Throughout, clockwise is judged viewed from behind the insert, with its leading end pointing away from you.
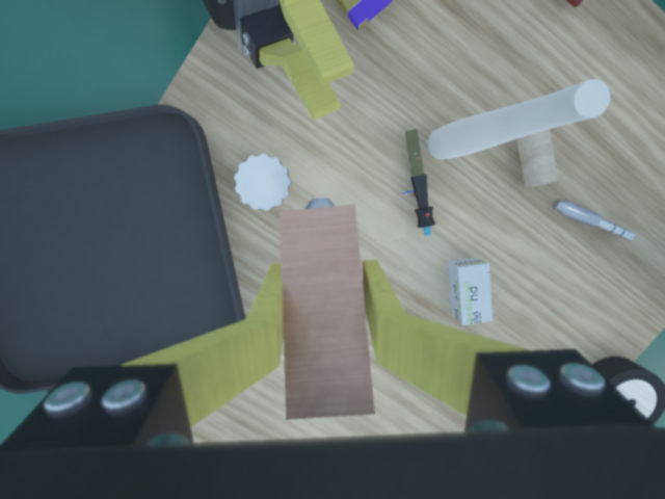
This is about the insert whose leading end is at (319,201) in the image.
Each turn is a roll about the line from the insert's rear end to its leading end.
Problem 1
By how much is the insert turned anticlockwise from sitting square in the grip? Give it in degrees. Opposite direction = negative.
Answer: 6
